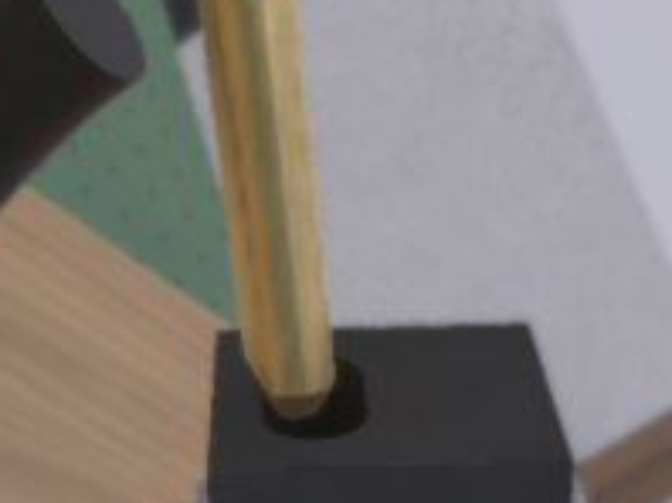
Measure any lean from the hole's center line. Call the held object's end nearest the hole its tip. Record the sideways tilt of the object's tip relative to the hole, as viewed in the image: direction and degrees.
Right, 4.1°
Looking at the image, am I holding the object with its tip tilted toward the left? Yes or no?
No
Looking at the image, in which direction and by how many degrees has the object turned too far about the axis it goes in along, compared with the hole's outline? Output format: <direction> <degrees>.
counterclockwise 12.9
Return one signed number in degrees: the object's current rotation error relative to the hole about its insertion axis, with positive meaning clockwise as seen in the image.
-12.9
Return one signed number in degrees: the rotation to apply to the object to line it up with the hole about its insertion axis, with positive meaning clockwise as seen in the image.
12.9
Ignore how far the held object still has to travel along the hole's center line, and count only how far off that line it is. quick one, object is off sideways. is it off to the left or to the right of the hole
to the left
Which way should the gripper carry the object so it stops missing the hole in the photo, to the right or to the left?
It should carry it to the right.
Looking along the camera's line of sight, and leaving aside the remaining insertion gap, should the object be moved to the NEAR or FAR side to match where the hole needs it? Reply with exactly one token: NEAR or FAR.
FAR
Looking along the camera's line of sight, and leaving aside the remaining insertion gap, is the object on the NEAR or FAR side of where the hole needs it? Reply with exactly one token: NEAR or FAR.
NEAR
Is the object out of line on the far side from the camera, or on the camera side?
On the camera side, 1.5 mm.
